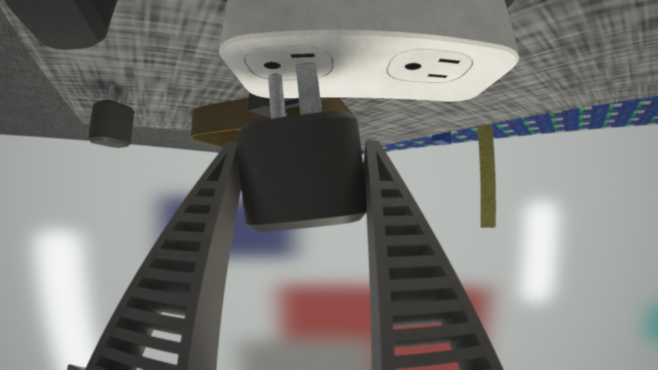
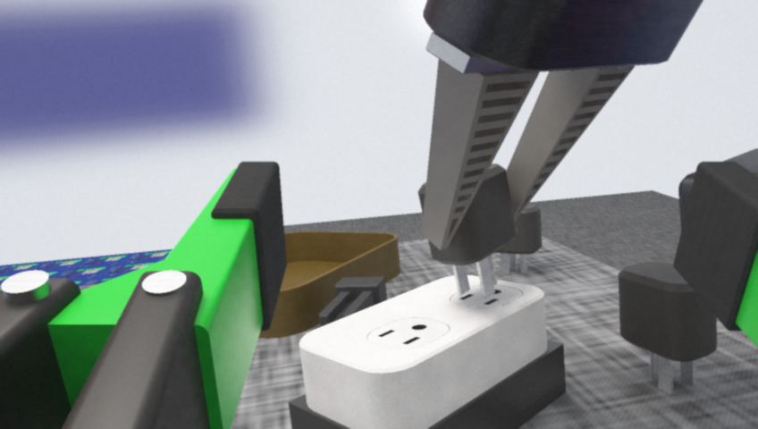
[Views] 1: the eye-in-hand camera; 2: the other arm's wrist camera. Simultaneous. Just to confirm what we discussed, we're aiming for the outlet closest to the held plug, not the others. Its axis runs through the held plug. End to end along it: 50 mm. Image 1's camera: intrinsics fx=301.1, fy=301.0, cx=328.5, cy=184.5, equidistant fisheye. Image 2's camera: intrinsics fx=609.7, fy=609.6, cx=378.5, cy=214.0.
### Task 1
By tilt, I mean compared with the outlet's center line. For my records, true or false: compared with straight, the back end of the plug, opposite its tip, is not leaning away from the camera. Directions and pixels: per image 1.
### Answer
False

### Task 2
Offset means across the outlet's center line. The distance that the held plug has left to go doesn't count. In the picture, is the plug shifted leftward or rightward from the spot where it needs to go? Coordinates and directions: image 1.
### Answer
It's shifted rightward.

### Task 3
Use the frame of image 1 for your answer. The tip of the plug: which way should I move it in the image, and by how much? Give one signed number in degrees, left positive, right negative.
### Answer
-7°
